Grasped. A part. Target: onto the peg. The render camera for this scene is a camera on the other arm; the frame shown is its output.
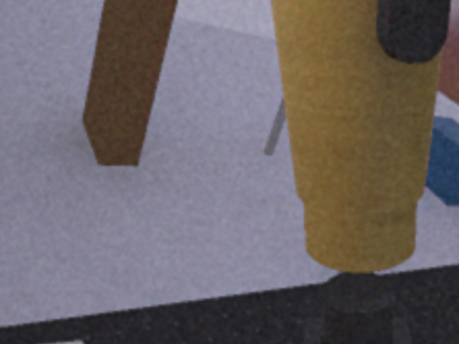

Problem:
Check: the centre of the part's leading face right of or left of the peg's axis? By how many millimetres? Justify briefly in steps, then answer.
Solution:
Leading end at (360, 244), peg at (358, 290)
Gap along the axis ≈ 8.3 mm
Pushed straight on, it lands at (359, 274)
Its miss has a component of 0.8 px right
Scale that way ≈ 4.23 px/mm
Offset = 0.8 / 4.23 = 0.2 mm
=> right, 0.2 mm

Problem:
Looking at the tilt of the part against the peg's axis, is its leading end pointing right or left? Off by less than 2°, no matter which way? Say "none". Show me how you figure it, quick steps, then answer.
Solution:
Leading end at (360, 244)
50 mm back along its center line: (359, 26)
If it were straight, that would be at (365, 26)
The difference has a component of 5.6 px left
At about 4.91 px/mm, that's 5.6 / 4.91 = 1.1 mm
Its tail end leans asin(1.1 / 50) = 1° that way, so its leading end points right
=> none

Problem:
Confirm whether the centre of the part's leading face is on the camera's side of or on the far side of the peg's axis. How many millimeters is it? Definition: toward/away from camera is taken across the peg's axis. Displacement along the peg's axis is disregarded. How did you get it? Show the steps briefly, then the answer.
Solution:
Leading end at (360, 244), peg at (358, 290)
Gap along the axis ≈ 8.3 mm
Pushed straight on, it lands at (359, 274)
Its miss has a component of 16.2 px away from the camera
Scale that way ≈ 2.42 px/mm
Offset = 16.2 / 2.42 = 6.7 mm
=> far side, 6.7 mm

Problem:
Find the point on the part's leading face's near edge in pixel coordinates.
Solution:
(359, 273)

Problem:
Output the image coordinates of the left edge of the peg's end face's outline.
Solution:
(322, 289)

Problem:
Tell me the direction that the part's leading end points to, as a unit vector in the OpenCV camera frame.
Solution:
[0.00, 0.94, 0.33]

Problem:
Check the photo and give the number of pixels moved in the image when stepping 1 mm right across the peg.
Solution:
4.3

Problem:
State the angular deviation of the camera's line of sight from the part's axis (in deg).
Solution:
62°
